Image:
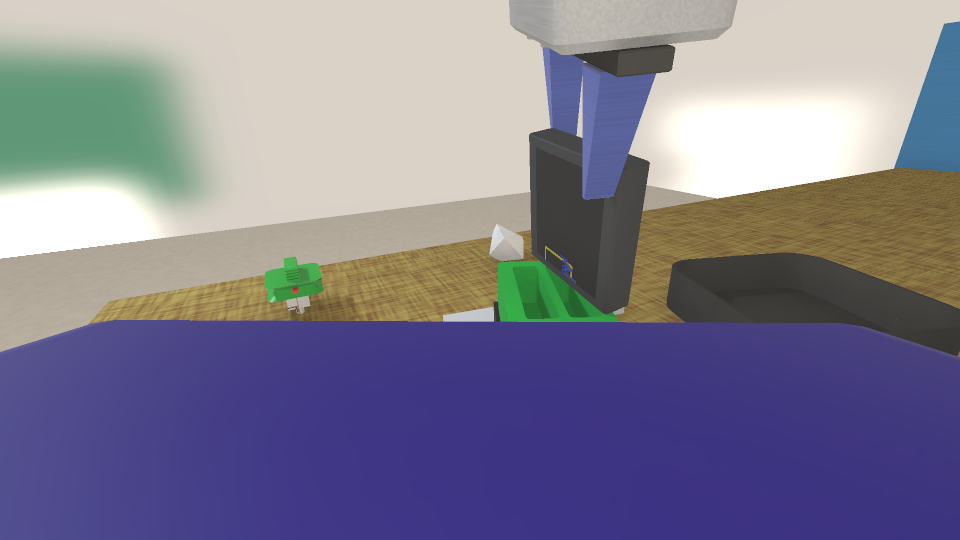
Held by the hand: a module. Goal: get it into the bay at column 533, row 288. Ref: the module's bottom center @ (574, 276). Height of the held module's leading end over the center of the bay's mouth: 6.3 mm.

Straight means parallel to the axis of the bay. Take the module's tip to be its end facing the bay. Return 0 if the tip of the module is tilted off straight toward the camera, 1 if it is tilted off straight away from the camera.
1
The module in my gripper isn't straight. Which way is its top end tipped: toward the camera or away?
Toward the camera.
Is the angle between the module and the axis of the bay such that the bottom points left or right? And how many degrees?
1° right
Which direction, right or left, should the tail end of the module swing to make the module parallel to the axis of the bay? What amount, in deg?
1° right
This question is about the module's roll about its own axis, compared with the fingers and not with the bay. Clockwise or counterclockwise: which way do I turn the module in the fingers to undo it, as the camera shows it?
clockwise
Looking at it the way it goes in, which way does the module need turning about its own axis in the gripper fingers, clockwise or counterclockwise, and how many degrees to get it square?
24° clockwise
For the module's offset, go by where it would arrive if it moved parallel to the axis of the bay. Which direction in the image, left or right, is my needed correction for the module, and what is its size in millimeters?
Left, 22 mm
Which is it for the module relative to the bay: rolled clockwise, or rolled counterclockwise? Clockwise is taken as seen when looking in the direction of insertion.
counterclockwise
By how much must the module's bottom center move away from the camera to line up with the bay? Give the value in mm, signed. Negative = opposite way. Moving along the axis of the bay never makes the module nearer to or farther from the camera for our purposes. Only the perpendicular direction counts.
-4
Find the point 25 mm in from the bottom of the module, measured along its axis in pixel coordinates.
(577, 235)
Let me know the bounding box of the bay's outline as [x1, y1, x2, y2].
[512, 265, 560, 319]
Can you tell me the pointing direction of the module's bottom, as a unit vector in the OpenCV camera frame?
[0.09, 0.83, 0.55]
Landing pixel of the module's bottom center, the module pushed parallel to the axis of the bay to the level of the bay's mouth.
(574, 287)
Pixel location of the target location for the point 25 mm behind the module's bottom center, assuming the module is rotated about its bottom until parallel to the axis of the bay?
(577, 231)
